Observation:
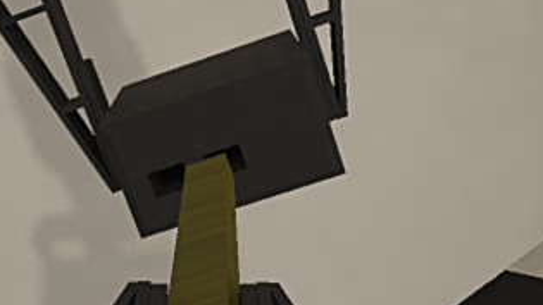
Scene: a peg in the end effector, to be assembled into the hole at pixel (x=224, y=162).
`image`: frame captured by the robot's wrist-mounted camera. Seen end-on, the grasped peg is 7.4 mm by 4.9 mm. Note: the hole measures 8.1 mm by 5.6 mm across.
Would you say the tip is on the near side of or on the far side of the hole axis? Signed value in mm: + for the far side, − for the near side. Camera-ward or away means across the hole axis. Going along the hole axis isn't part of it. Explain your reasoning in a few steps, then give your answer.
Tip at [210, 171], hole at [224, 162]
Gap along the axis ≈ 18.2 mm
Pushed straight in, it lands at [211, 144]
Its miss has a component of 18.5 px to the near side
Scale that way ≈ 4.65 px/mm
Offset = 18.5 / 4.65 = 4.0 mm
Answer: -4.0
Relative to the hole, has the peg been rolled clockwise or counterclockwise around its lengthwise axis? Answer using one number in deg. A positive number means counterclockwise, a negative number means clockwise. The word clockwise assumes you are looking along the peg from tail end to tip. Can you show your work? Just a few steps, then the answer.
Across its tip, its midline runs from [191, 177] to [229, 164]
Matched to the hole, that would run from [190, 177] to [229, 165]
So it's rolled about 1° counterclockwise
Answer: +1
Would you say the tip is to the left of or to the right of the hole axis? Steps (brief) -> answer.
Tip at [210, 171], hole at [224, 162]
Gap along the axis ≈ 18.2 mm
Pushed straight in, it lands at [211, 144]
Its miss has a component of 13.4 px left
Scale that way ≈ 4.86 px/mm
Offset = 13.4 / 4.86 = 2.8 mm
Answer: Left
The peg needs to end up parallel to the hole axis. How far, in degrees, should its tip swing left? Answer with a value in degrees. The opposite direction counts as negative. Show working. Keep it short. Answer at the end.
Tip at [210, 171]
30 mm back along its center line: [207, 235]
If it were straight, that would be at [207, 235]
The difference has a component of 0.0 px right
At about 6.89 px/mm, that's 0.0 / 6.89 = 0.0 mm
Its tail end leans asin(0.0 / 30) = 0° that way
Answer: 0
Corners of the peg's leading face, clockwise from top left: [186, 165], [224, 152], [233, 176], [195, 189]
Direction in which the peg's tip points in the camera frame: [0.03, -0.25, 0.97]
